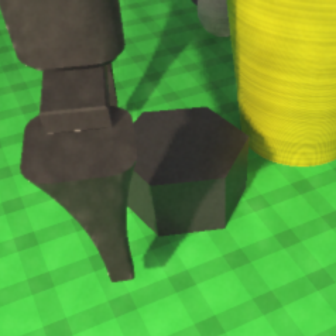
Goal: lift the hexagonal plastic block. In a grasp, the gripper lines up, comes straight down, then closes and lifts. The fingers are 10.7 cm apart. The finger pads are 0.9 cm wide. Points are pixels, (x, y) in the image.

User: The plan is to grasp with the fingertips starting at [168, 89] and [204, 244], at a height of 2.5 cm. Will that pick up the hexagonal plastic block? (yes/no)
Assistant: yes
